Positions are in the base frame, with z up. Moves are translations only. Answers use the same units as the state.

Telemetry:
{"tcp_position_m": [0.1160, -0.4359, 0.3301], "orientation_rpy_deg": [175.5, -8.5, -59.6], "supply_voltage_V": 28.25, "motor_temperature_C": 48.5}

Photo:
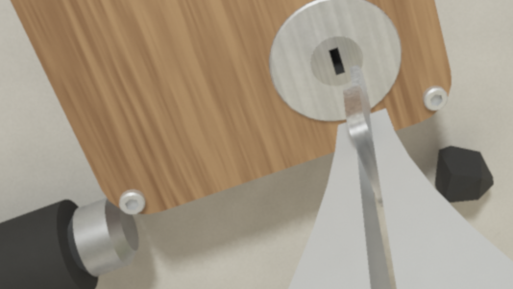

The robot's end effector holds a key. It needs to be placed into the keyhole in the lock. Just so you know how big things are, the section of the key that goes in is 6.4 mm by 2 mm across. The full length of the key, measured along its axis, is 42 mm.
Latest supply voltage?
28.25 V
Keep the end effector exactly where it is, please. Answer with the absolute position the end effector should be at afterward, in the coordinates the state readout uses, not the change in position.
[0.1160, -0.4359, 0.3301]
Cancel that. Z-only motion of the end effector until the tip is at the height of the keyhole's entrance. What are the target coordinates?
[0.1160, -0.4359, 0.3254]
